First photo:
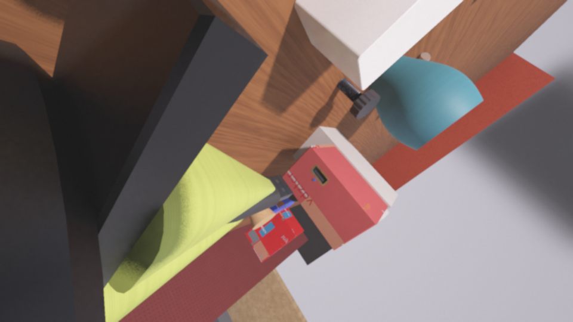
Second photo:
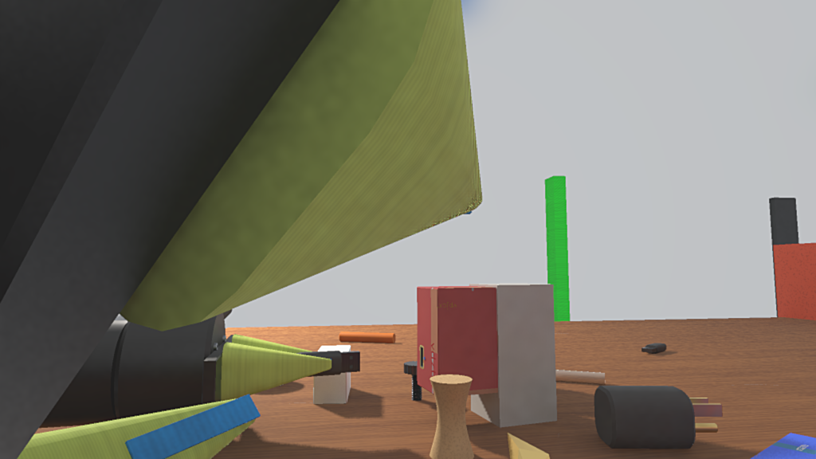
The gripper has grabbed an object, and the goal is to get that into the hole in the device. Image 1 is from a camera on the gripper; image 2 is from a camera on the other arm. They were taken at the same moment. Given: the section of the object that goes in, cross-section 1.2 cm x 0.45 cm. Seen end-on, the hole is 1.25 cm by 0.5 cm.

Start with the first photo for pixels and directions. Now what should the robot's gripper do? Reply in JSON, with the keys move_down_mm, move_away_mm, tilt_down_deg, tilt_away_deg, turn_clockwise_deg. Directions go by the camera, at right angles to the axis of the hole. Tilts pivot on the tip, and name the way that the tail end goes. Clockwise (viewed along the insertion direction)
{"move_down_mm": 0.2, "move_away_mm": 0.0, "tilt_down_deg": 0, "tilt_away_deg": 0, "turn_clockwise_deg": 0}

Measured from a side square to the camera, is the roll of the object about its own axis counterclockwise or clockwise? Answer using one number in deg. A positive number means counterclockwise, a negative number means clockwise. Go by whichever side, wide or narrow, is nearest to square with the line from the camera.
22

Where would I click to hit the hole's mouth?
(319, 175)

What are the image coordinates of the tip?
(284, 185)

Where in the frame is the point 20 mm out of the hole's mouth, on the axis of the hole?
(304, 179)

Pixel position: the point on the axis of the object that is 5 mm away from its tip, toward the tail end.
(278, 187)

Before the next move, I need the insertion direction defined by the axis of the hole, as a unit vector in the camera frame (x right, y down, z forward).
[0.58, -0.09, 0.81]

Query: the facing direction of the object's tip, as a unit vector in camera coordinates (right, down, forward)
[0.58, -0.09, 0.81]

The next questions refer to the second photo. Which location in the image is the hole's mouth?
(421, 356)

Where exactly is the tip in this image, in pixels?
(359, 361)

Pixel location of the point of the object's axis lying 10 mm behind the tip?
(343, 362)

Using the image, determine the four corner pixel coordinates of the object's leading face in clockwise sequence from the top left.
(358, 350), (360, 351), (360, 371), (358, 370)

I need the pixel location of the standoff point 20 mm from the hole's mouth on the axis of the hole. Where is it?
(391, 358)

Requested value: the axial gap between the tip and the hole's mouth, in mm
40.7

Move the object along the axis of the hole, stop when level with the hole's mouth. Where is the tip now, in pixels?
(421, 357)

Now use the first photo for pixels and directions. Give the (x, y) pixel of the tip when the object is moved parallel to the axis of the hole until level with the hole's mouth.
(319, 174)

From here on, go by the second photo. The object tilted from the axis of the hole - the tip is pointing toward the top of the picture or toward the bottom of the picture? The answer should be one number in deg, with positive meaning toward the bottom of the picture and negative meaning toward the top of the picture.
0
